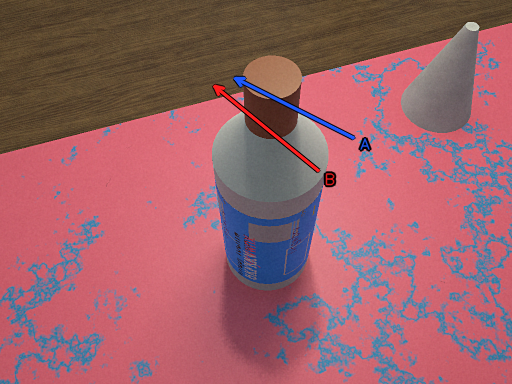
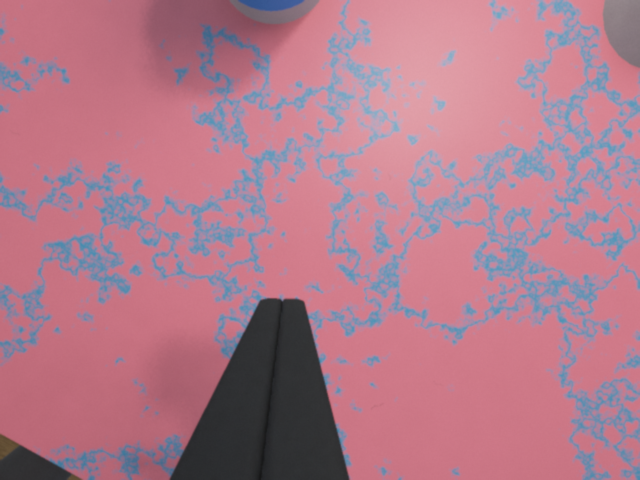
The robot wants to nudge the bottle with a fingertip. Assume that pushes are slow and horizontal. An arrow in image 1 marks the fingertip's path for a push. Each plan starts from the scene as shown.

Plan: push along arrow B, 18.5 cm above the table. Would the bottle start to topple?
Yes.

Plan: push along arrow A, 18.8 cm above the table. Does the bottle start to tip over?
Yes
